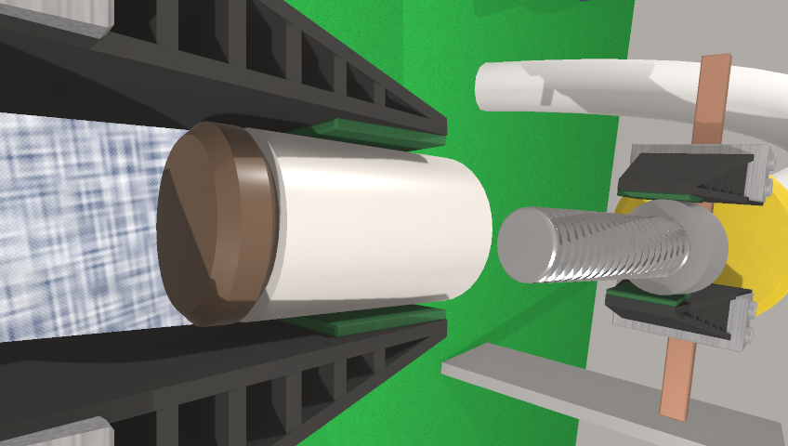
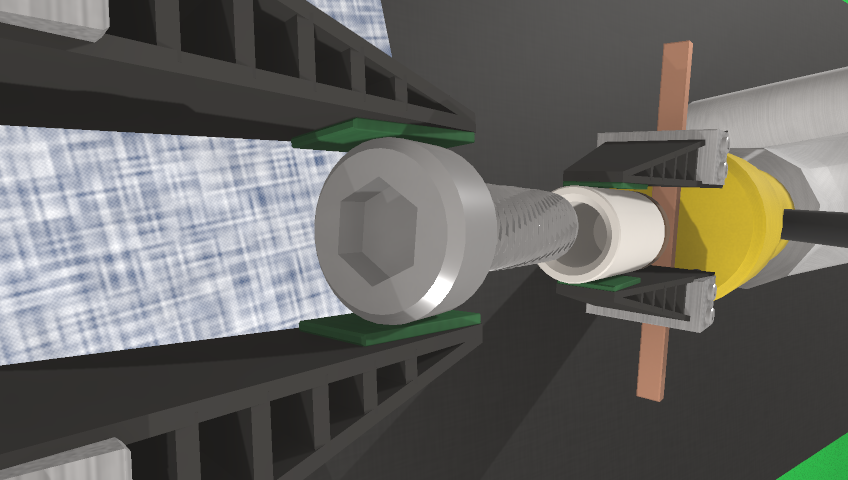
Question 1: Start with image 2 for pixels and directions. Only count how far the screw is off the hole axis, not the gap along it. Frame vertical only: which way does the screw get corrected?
Toward the bottom
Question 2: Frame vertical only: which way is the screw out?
Toward the top
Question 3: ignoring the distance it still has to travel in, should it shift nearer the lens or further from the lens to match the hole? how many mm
further from the lens, 4 mm
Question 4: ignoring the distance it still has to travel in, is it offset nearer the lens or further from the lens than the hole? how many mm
nearer the lens, 4 mm
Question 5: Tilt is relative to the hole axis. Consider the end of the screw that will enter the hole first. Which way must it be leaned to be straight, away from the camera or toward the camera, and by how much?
Toward the camera, 6°
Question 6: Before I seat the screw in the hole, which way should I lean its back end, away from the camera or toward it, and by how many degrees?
Away from the camera, by 6 degrees.
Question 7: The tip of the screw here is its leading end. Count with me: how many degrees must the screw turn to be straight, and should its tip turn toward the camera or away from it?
6 degrees, toward the camera.
